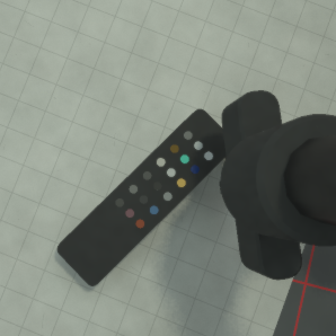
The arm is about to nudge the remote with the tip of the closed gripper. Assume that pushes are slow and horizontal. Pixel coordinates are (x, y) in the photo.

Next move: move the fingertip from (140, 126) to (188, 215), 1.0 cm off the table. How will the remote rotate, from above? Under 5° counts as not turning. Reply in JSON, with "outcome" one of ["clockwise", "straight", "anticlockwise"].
{"outcome": "clockwise"}

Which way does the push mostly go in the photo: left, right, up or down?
down
